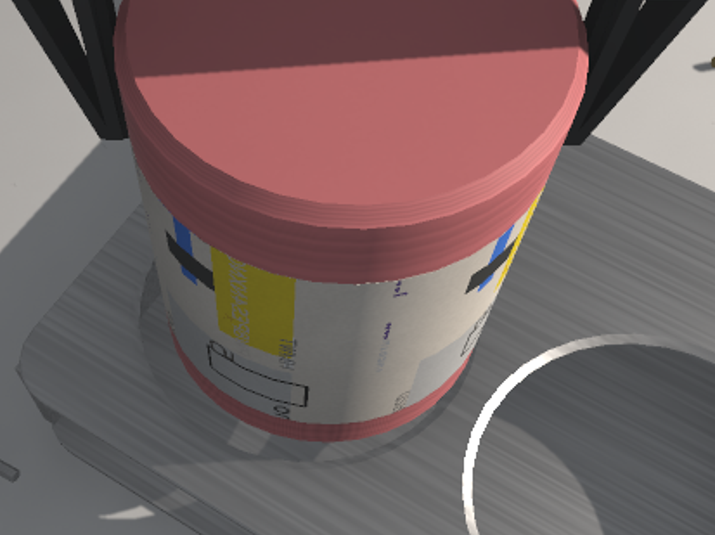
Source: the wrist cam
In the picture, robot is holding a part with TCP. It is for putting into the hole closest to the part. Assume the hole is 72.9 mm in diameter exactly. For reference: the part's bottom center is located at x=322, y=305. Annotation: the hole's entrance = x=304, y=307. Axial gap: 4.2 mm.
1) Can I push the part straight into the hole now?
No. Shift the part 3.9 mm left. Then slide it straight in.

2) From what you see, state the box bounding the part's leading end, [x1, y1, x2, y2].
[179, 190, 466, 436]

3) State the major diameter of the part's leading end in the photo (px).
288 px

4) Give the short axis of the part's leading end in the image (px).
245 px

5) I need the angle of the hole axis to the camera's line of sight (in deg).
33°

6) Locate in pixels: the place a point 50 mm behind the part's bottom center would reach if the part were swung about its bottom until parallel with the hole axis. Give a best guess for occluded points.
x=339, y=127

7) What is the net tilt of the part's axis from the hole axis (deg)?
0°
